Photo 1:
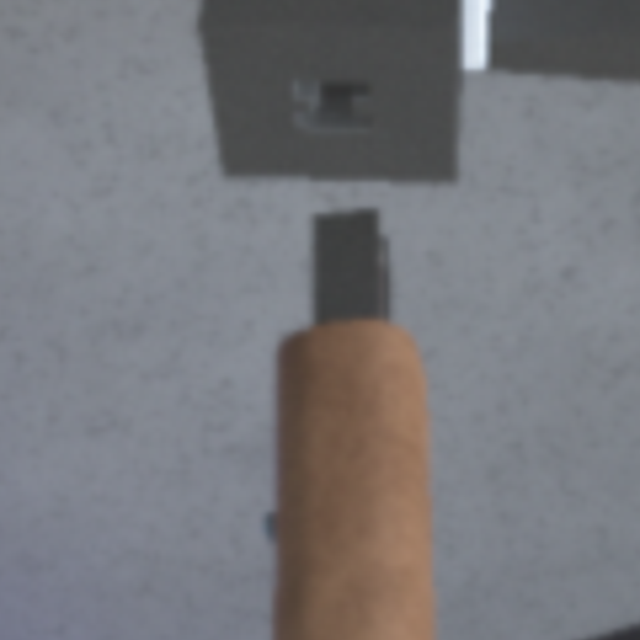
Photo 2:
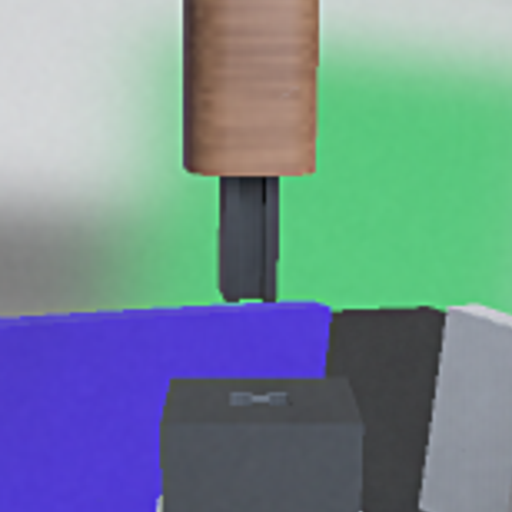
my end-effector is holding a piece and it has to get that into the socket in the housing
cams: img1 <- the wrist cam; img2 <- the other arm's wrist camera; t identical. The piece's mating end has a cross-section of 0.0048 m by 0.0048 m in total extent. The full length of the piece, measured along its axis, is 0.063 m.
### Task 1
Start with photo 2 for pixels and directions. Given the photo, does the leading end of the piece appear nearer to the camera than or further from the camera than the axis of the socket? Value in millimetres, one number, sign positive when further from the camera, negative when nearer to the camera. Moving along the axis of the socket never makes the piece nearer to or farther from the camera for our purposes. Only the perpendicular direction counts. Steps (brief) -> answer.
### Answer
Photo 2: tip at (247, 296), socket at (260, 399)
Photo 1: tip at (351, 229), socket at (332, 106)
Let g be the gap along the axis, d the offset away from photo 2's camera, and s the offset to the right in photo 2
s ≈ -1.2 mm
In photo 2 it looks 9.4 mm out along the axis: 0.97 g + 0.24 d = 9.4
In photo 1 it looks 2.2 mm across the axis (right is positive): -0.99 d - 0.11 s = 2.2
Solving: g = 10.2 mm, d = -2.1 mm
So: -2.1
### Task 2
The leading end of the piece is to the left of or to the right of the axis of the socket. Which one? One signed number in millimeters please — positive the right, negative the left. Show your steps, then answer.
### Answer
Tip at (247, 296), socket at (260, 399)
Gap along the axis ≈ 10.2 mm
Pushed straight in, it lands at (247, 404)
Its miss has a component of 12.9 px to the left
Scale that way ≈ 10.65 px/mm
Offset = 12.9 / 10.65 = 1.2 mm
So: -1.2
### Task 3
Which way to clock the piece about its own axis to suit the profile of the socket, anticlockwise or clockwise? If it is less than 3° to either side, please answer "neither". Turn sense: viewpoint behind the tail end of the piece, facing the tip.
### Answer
clockwise
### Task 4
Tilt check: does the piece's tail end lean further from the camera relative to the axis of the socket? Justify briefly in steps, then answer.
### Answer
If it were straight, the piece would be seen about 80° from end-on
It's seen about 76° from end-on
Its tail end leans 80 - 76 = 4° nearer to the camera, so its tip points further from the camera
So: no
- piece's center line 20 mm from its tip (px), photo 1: (353, 474)
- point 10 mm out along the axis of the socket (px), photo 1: (321, 215)
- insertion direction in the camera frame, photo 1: [0.08, -0.93, 0.36]
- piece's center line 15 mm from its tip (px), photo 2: (249, 133)
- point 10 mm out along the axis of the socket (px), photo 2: (260, 294)
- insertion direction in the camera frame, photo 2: [0.00, 0.94, 0.34]
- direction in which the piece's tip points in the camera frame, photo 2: [-0.01, 0.91, 0.42]
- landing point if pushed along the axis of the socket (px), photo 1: (361, 118)
